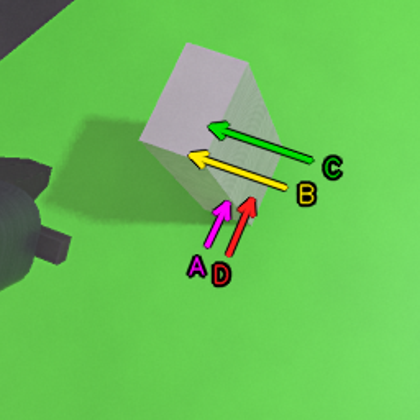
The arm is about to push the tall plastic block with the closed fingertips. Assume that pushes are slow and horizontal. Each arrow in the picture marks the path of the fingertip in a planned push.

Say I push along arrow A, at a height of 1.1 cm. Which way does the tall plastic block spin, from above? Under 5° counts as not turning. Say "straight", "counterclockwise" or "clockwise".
straight
